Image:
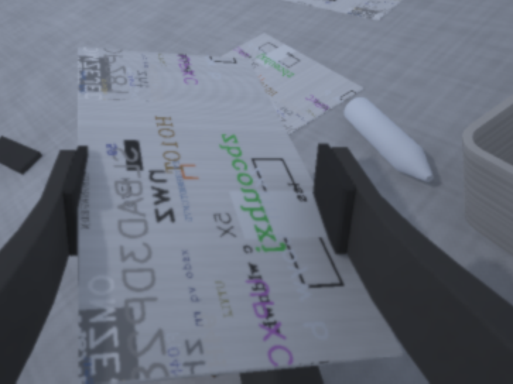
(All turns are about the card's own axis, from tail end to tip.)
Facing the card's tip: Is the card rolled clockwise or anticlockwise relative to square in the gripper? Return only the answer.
Anticlockwise
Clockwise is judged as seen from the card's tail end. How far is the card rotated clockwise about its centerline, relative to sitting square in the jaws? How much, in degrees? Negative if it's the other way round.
11.9
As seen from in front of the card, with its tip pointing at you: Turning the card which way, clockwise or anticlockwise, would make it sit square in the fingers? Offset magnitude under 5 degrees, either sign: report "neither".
Clockwise
